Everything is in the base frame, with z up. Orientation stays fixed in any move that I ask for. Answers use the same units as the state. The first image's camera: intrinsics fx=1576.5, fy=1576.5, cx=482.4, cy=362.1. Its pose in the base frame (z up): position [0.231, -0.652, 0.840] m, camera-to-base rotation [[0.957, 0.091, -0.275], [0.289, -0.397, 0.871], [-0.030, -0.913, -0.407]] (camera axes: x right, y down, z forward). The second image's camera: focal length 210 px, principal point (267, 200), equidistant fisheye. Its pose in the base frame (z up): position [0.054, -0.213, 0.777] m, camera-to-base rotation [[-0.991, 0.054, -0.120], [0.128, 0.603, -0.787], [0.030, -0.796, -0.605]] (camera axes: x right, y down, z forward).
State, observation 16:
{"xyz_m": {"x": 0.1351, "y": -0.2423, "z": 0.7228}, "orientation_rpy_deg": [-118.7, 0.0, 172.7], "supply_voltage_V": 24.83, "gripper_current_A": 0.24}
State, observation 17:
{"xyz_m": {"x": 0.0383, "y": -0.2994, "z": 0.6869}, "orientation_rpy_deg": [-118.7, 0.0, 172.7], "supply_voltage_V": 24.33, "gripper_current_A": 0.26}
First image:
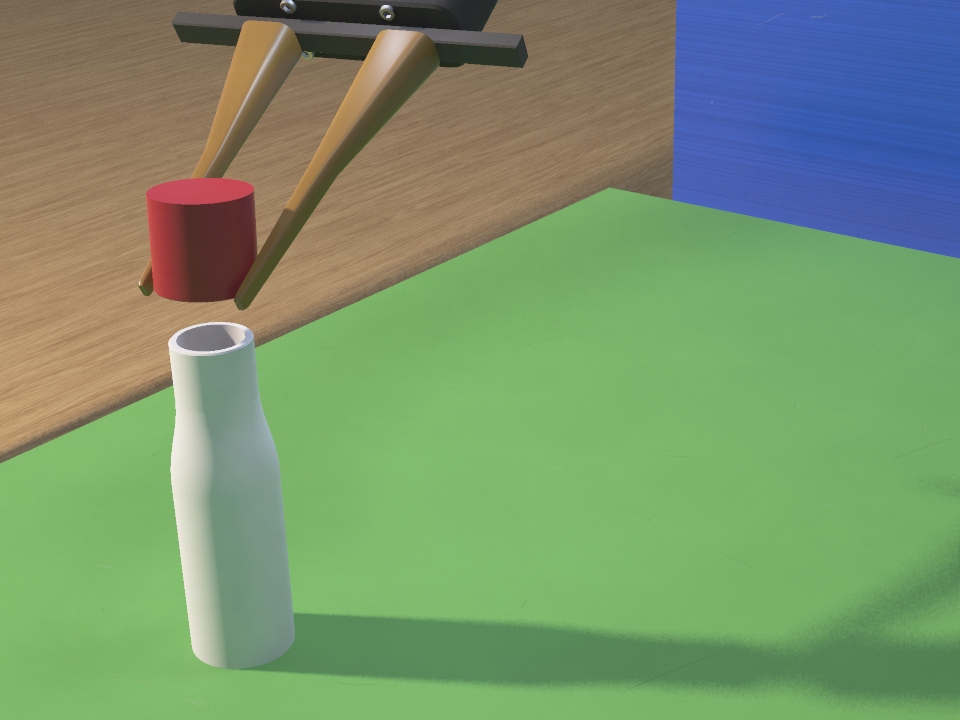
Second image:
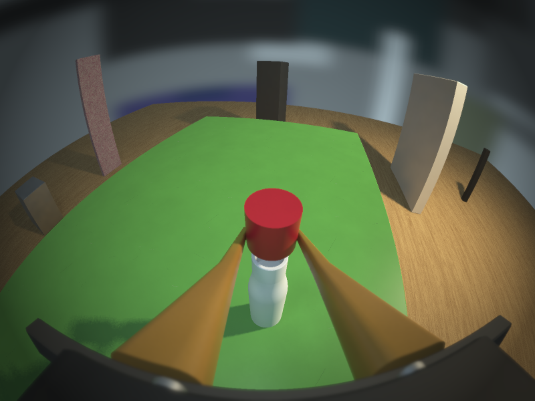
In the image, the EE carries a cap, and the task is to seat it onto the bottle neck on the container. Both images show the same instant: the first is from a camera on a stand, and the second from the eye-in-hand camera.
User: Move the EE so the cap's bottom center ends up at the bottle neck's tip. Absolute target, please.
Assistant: {"x": 0.0384, "y": -0.3004, "z": 0.6722}

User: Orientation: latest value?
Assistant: [-118.7, 0.0, 172.7]

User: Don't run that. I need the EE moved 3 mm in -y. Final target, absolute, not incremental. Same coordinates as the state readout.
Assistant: {"x": 0.0383, "y": -0.3024, "z": 0.6869}
